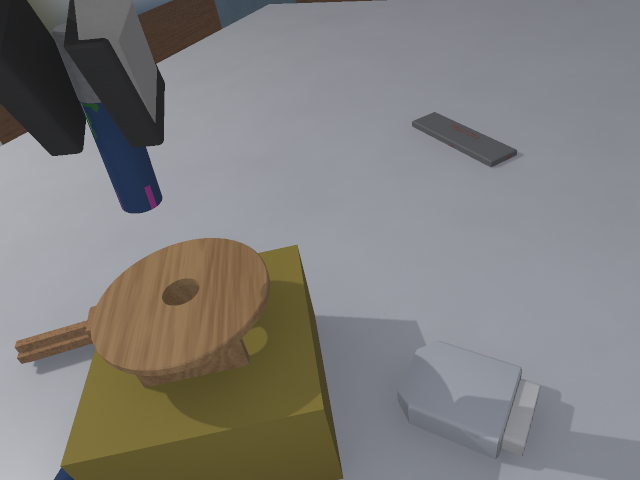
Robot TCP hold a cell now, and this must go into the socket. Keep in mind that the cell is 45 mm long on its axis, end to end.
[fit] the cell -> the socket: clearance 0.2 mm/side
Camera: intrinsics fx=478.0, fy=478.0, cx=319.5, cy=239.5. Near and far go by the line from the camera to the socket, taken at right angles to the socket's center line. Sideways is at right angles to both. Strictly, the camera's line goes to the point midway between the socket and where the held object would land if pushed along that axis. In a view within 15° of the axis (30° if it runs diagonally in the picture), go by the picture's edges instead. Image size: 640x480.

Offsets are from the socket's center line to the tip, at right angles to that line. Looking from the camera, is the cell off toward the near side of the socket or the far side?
Far side
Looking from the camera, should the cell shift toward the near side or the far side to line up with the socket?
Near side
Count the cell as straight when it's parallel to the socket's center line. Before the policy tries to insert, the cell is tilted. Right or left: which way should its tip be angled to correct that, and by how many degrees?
Right, 4.7 degrees
